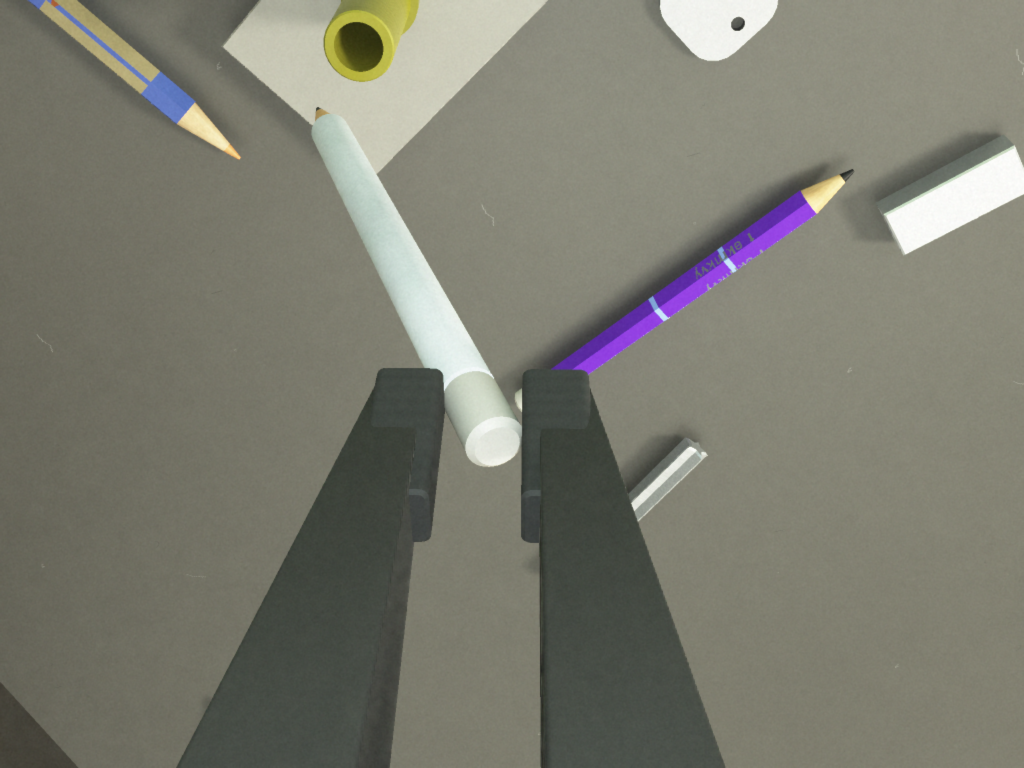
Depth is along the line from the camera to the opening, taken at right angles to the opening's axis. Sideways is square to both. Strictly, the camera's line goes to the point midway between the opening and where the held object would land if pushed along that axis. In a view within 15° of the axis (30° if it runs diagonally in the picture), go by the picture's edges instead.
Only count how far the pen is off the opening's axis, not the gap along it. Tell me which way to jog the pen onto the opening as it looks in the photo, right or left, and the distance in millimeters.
Right, 2 millimeters

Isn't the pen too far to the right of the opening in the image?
No

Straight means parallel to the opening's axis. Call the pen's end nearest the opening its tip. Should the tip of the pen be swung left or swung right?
It should be swung right.

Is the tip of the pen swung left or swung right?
It's swung left.

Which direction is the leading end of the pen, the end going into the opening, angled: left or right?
left

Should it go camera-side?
Yes.

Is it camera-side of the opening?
No.

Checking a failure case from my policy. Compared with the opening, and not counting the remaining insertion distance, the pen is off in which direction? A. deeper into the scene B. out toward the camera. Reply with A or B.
A
